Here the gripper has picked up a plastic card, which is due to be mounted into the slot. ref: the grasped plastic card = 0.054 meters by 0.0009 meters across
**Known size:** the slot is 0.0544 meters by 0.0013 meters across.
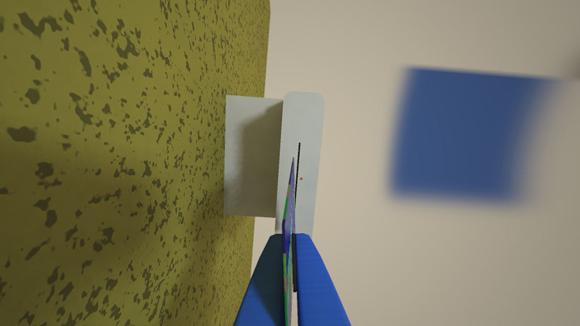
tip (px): (294,195)
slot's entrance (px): (296,178)
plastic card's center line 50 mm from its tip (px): (290,237)
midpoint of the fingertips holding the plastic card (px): (289,235)
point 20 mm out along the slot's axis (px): (298,185)
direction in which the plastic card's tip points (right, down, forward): [0.05, -0.26, 0.96]

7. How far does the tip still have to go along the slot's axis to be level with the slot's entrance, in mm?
Unclear from nearly end-on: probably 16 to 34 mm. A look from the side would settle it.
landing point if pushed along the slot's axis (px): (293,187)
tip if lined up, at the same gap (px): (298,184)
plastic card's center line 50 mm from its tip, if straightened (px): (297,229)

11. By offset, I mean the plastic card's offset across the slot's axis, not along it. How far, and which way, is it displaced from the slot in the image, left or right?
2.6 mm left

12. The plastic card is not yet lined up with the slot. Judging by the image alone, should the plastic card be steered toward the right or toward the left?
Toward the right

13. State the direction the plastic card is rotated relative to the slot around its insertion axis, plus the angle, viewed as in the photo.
counterclockwise, 5°

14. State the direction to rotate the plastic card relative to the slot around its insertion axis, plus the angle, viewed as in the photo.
clockwise, 5°

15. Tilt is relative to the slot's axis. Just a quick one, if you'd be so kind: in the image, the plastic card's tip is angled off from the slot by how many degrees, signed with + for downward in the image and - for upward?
-5°

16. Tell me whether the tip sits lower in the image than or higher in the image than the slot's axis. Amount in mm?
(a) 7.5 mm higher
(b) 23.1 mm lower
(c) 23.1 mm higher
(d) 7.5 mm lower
d

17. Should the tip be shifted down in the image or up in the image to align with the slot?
up

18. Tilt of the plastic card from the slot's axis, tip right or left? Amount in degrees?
right, 3°
